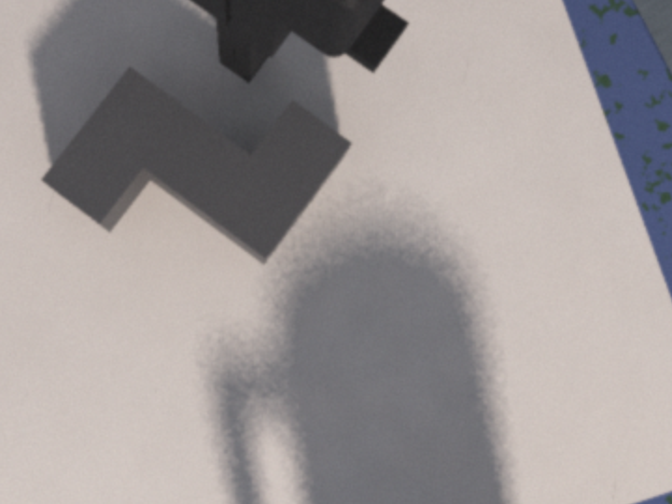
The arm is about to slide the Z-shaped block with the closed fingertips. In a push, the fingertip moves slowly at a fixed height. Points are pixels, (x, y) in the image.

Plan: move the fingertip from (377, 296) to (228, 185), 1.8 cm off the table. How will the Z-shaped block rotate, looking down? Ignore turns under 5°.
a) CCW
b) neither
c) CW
b
